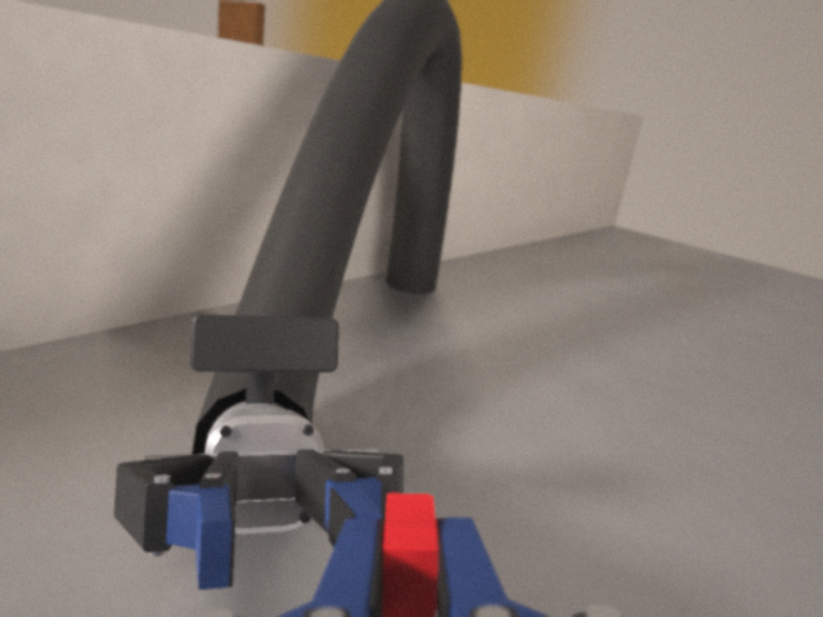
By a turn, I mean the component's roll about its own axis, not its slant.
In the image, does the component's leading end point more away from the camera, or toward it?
Away
